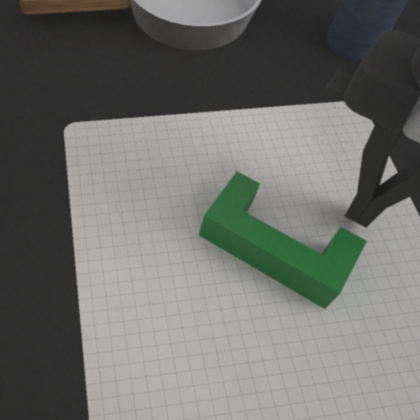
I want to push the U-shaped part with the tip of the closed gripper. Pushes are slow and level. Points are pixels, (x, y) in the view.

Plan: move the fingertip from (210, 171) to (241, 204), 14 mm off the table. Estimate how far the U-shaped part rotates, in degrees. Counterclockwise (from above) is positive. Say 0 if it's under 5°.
0
